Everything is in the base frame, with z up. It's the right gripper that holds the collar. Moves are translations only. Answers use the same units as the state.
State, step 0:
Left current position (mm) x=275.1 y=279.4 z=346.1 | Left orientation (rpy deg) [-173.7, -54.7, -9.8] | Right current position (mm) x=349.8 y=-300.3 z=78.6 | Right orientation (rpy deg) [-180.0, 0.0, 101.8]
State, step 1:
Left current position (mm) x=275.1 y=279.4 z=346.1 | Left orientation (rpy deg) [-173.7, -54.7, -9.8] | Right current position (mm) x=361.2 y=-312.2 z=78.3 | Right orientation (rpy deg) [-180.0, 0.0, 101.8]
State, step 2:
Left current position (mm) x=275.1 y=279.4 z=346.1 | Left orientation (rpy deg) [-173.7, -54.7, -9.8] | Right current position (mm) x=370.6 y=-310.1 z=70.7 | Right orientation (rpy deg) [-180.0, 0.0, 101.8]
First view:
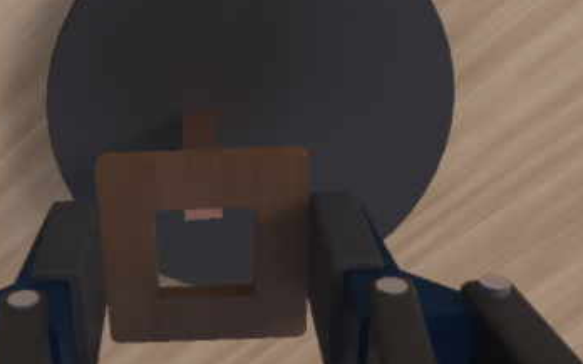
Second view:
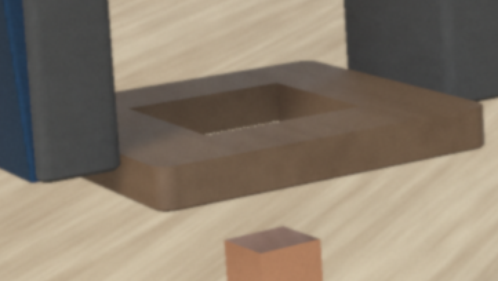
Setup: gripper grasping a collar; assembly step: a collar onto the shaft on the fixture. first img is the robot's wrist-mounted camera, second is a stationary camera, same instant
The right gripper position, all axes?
x=370.6 y=-310.1 z=70.7

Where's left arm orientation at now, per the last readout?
[-173.7, -54.7, -9.8]

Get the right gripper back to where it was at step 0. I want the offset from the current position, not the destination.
x=-20.8 y=9.8 z=7.9

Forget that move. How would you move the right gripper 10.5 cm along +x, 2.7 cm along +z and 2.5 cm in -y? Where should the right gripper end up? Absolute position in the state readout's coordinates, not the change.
x=475.6 y=-335.1 z=97.7

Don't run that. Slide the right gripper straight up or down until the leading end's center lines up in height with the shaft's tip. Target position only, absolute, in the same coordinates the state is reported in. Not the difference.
x=370.6 y=-310.1 z=61.2
